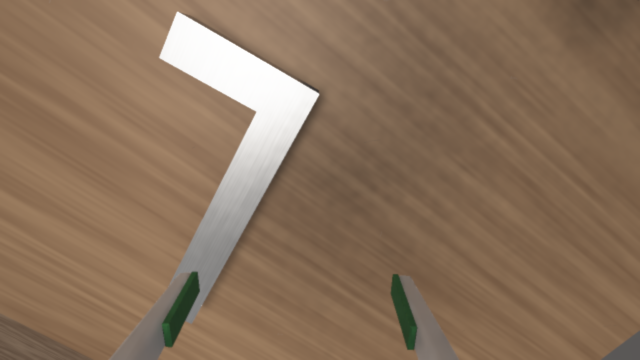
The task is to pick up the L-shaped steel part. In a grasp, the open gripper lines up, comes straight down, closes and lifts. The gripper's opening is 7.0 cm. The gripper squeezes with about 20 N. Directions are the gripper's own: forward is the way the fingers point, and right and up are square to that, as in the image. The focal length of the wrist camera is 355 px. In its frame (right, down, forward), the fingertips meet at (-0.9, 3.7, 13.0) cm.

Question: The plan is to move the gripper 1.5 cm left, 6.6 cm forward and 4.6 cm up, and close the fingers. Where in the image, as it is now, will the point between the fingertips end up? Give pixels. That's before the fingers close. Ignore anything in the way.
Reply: (273, 122)

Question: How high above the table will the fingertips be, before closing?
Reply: 1.8 cm

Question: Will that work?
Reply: No
